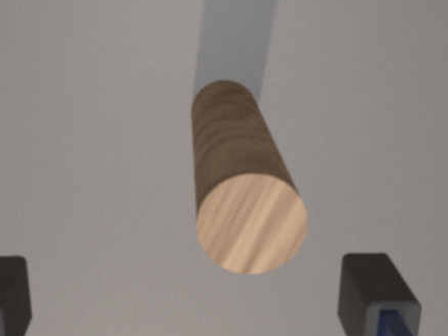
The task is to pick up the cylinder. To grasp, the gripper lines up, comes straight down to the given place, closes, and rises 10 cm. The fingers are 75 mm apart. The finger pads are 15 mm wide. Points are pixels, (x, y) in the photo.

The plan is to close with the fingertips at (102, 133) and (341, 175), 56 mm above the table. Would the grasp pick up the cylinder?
Yes.
